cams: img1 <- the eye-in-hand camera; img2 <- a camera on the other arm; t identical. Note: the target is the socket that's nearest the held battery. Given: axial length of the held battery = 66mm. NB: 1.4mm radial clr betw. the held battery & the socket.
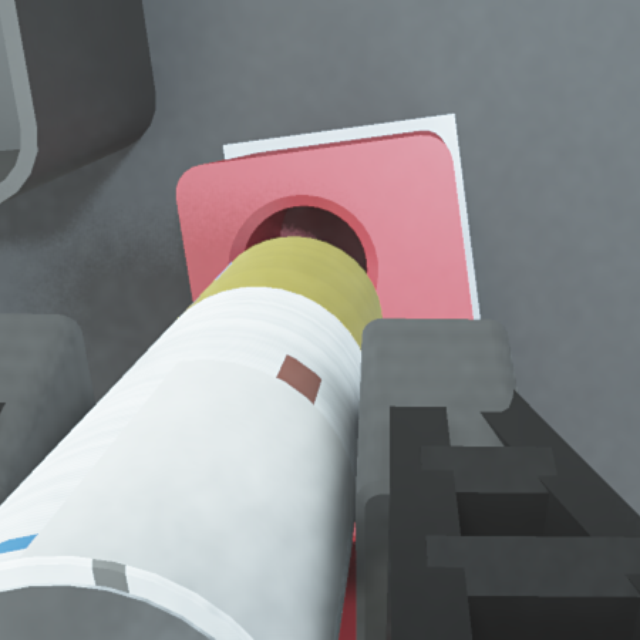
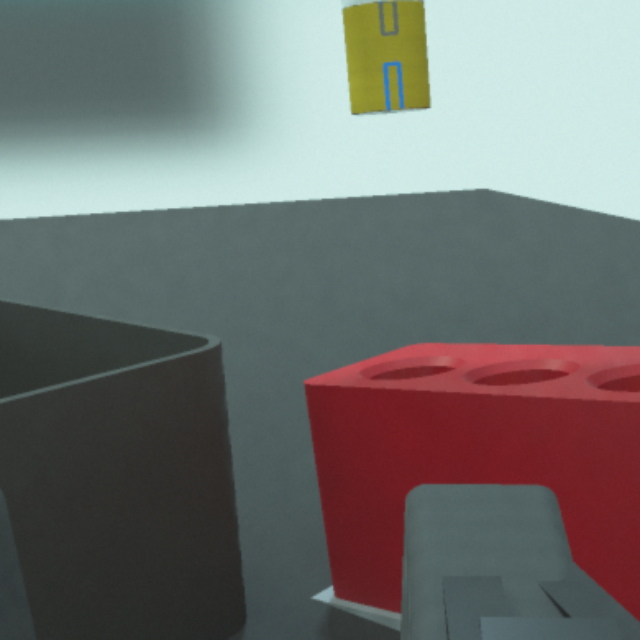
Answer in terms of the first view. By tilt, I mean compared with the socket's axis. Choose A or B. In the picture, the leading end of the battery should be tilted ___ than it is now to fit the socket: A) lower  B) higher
A
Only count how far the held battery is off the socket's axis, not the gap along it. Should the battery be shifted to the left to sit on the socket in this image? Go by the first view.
Yes
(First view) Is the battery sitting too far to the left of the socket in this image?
No
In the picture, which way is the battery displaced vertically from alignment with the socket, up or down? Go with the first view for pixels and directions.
Up
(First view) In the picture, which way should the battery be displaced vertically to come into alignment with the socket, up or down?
Down
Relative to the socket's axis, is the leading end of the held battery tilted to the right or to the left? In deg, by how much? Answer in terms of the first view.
left, 0.5°
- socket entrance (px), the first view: [303, 270]
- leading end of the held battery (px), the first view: [295, 321]
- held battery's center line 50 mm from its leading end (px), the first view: [174, 574]
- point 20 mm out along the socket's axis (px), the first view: [285, 292]
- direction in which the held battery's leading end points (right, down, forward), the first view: [0.03, -0.18, 0.98]
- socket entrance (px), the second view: [411, 367]
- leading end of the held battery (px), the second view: [391, 112]
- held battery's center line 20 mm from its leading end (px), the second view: [384, 19]
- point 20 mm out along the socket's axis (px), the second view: [401, 282]
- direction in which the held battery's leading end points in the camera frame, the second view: [0.08, 0.97, 0.25]
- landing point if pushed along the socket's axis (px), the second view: [420, 360]
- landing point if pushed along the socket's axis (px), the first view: [344, 245]
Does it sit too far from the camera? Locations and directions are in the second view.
Yes.
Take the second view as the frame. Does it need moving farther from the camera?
No.
